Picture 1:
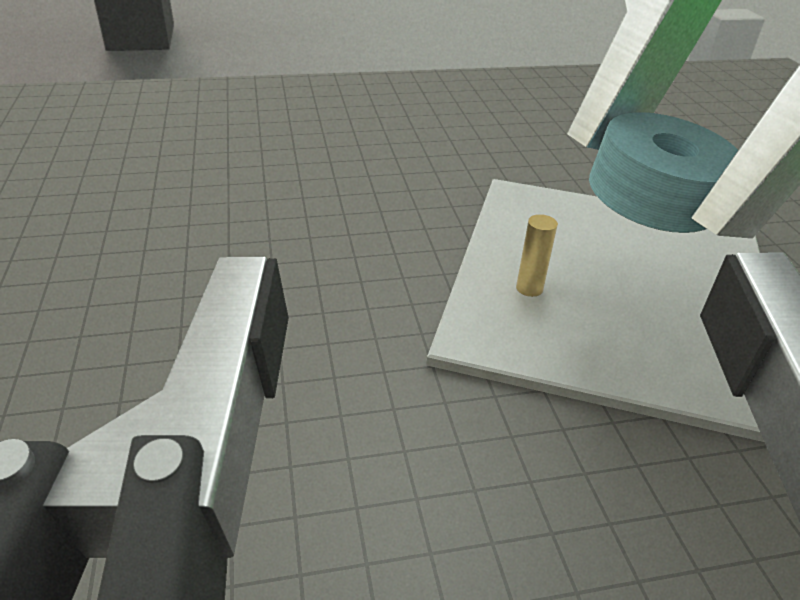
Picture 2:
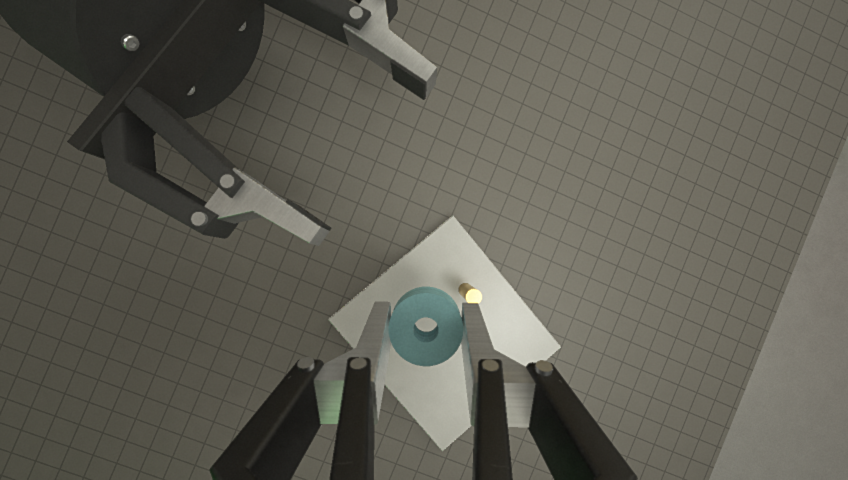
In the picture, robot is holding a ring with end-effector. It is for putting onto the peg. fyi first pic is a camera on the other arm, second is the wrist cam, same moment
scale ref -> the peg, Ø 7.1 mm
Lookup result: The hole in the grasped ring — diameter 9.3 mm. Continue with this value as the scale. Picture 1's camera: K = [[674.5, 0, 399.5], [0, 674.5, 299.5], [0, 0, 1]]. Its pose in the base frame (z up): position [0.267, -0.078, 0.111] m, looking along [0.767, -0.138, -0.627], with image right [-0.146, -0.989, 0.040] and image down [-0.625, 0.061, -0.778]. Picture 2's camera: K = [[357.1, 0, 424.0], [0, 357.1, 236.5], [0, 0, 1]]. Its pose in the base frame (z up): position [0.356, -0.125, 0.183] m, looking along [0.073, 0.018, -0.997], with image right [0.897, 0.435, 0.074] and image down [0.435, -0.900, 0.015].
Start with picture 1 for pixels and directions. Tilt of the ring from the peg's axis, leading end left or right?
left

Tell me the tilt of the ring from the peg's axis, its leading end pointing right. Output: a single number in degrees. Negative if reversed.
-6

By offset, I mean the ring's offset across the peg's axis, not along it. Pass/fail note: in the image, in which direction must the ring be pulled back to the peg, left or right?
Left

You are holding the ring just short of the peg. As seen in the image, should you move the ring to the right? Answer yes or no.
No

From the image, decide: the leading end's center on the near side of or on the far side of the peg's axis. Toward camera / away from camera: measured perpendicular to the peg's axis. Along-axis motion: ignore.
near side

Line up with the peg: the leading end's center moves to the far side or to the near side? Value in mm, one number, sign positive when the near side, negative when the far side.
-8.8
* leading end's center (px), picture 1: (653, 195)
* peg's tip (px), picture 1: (543, 222)
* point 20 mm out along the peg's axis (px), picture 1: (558, 146)
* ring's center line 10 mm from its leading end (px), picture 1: (672, 152)
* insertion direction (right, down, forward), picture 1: [-0.04, 0.78, 0.63]
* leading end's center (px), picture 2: (426, 320)
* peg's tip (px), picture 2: (473, 297)
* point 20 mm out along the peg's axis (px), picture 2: (484, 306)
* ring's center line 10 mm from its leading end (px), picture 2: (425, 328)
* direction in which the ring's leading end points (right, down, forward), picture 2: [0.02, -0.07, 1.00]
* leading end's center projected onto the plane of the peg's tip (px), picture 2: (423, 310)
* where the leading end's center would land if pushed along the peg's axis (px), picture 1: (631, 262)

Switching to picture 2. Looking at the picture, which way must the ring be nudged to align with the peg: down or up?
Up

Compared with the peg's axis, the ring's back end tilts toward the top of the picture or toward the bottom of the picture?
down

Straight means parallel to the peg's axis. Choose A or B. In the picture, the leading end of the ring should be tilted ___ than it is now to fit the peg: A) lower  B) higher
A
